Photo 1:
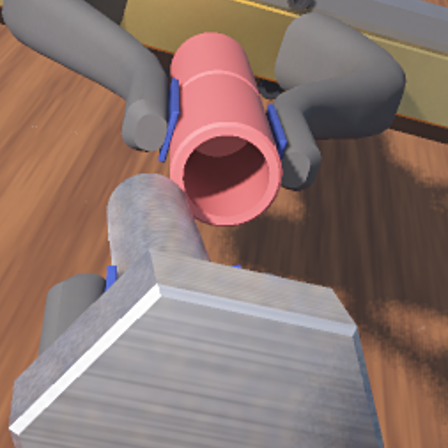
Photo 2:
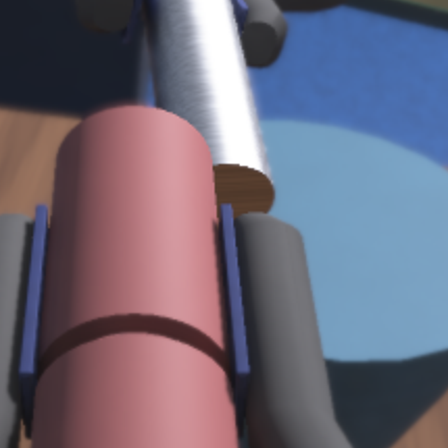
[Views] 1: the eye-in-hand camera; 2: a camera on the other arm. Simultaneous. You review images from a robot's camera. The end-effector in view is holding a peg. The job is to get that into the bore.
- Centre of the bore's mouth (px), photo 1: (226, 176)
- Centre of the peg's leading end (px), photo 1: (147, 212)
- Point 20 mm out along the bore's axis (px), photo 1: (237, 252)
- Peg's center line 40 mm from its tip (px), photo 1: (190, 386)
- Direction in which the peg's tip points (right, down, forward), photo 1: [-0.12, -0.26, 0.96]
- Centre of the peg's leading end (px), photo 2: (221, 200)
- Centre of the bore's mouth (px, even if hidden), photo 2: (133, 164)
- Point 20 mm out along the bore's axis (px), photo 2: (133, 29)
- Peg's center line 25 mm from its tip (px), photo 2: (188, 18)
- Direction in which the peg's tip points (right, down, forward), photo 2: [0.08, 0.66, -0.75]
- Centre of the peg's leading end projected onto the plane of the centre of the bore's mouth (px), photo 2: (223, 216)
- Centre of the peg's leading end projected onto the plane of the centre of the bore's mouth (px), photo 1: (148, 205)
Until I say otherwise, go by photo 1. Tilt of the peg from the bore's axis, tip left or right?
Left
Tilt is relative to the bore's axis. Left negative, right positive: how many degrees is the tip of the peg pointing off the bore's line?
-6°
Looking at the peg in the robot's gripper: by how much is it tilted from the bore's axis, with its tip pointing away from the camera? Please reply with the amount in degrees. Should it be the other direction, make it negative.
4
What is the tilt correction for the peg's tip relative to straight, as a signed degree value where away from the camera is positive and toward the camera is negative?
-4°
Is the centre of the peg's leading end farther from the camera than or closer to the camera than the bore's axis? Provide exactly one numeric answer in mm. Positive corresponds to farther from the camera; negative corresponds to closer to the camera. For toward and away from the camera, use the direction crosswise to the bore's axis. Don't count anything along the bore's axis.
3.2
